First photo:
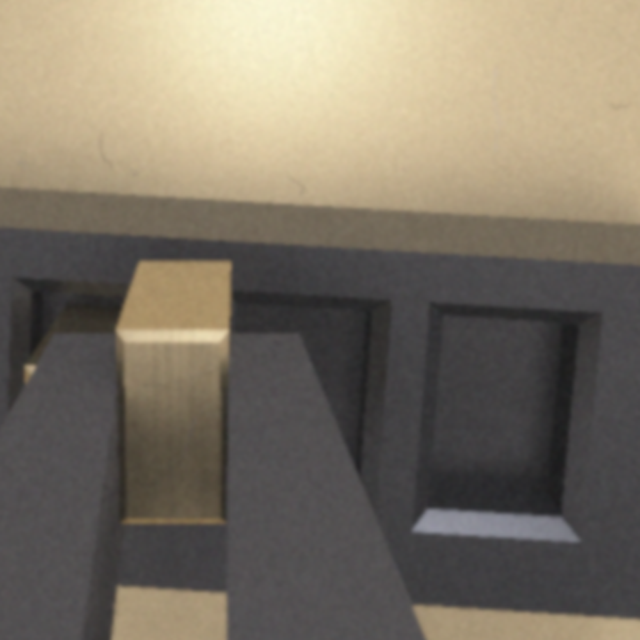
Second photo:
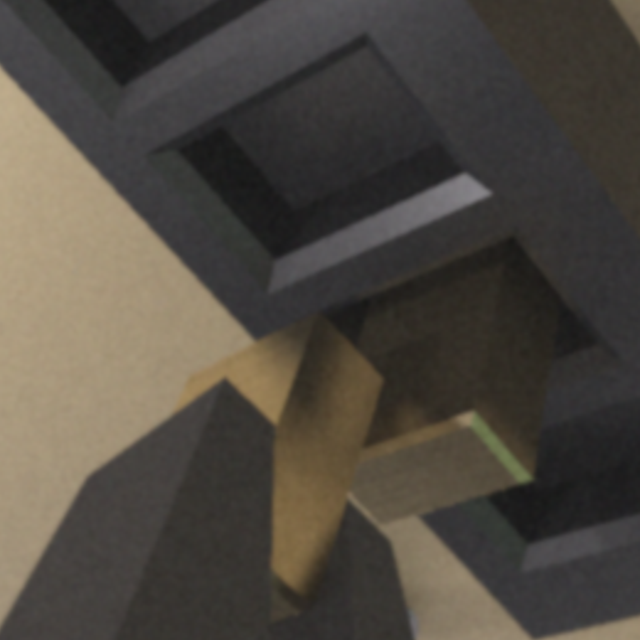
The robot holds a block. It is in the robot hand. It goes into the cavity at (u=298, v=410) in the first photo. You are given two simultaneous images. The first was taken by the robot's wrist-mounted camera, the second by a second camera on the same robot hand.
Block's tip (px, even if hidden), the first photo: (185, 339)
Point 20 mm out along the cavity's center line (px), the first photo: (302, 473)
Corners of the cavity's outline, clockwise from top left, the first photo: (236, 307), (373, 315), (359, 511), (225, 503)
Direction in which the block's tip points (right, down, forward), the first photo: [0.00, -0.16, 0.99]
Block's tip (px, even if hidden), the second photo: (285, 372)
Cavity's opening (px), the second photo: (312, 174)
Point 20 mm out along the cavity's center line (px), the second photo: (257, 314)
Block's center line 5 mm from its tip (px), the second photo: (272, 407)
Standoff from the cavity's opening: 10.2 mm
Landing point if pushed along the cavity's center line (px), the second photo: (310, 303)
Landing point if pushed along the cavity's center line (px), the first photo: (191, 315)
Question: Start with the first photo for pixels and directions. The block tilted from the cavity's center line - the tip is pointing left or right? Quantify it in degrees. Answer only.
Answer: Left, 2°
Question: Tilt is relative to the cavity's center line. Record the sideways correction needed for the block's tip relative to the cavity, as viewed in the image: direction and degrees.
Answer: Right, 2°
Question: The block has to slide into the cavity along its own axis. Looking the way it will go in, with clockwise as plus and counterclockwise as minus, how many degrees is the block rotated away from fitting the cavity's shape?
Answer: -3°
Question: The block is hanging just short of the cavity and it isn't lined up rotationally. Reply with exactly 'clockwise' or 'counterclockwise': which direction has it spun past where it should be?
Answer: counterclockwise
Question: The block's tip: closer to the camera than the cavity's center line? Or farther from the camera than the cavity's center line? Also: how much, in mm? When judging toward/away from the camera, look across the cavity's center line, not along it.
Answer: Closer, 10.3 mm
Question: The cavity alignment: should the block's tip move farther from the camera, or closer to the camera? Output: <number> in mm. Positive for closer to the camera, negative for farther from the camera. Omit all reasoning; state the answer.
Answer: -10.3
